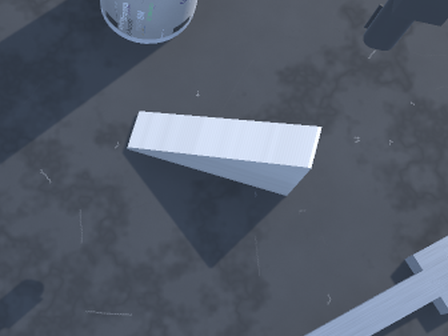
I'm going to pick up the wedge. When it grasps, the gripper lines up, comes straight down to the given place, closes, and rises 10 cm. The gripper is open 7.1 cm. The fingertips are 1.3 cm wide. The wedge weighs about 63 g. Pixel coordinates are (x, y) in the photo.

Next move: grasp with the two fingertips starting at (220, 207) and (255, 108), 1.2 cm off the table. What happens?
It's held firmly, and lifts cleanly.
